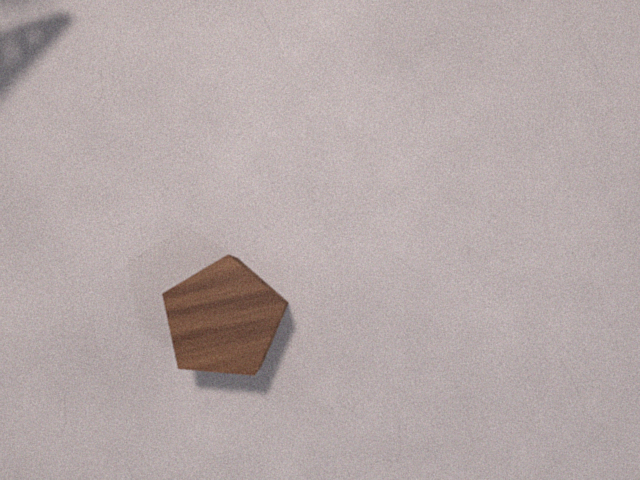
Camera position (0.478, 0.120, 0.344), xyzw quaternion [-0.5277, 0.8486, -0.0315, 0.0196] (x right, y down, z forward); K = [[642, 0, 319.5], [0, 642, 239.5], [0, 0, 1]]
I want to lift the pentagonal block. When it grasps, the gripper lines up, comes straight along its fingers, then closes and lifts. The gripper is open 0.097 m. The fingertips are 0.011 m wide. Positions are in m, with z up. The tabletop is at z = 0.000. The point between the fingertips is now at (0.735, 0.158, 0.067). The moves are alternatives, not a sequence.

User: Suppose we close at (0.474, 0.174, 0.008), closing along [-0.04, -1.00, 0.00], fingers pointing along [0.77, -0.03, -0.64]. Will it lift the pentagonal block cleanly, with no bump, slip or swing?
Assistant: Yes.

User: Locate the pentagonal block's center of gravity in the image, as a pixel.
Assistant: (227, 317)

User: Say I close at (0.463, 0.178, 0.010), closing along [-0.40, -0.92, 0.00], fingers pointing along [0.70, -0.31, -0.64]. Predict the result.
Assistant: It's held firmly, and lifts cleanly.

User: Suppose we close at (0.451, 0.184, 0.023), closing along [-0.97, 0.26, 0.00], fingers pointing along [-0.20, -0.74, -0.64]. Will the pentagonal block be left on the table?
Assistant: Yes.
